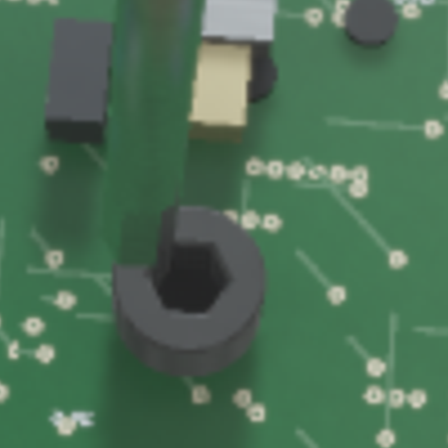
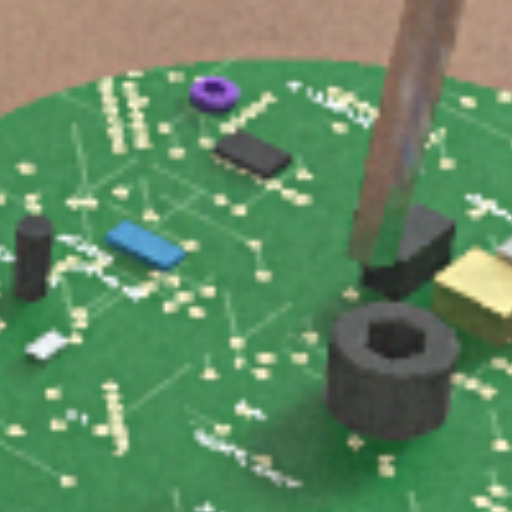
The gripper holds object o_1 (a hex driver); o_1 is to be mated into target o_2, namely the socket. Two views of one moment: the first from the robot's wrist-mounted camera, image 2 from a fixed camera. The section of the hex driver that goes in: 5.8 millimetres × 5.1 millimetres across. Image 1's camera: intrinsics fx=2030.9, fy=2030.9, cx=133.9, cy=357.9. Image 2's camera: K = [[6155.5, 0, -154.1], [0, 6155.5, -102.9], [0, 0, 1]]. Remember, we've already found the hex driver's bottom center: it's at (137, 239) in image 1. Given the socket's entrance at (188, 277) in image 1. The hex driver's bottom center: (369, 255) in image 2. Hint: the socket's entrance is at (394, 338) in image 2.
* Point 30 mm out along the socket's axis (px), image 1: (195, 149)
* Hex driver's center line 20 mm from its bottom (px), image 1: (150, 113)
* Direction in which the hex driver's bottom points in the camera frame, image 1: [-0.04, 0.39, 0.92]
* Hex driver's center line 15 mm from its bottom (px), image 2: (402, 129)
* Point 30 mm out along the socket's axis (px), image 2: (424, 98)
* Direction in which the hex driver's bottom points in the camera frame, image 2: [-0.17, 0.87, 0.47]
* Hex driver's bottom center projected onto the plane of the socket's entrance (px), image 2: (362, 319)
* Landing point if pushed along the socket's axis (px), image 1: (138, 270)
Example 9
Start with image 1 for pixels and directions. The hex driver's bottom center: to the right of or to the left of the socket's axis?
Left
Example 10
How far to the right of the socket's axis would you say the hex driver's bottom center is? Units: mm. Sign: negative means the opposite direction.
-4.2
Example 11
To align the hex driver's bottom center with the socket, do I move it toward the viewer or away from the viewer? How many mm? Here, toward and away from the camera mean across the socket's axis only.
0.6 mm toward
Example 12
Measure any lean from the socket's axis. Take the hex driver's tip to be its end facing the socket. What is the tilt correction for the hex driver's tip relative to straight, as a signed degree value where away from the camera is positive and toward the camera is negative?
+8°
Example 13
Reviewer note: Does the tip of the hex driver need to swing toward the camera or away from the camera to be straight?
The tip needs to swing 8° away from the camera.
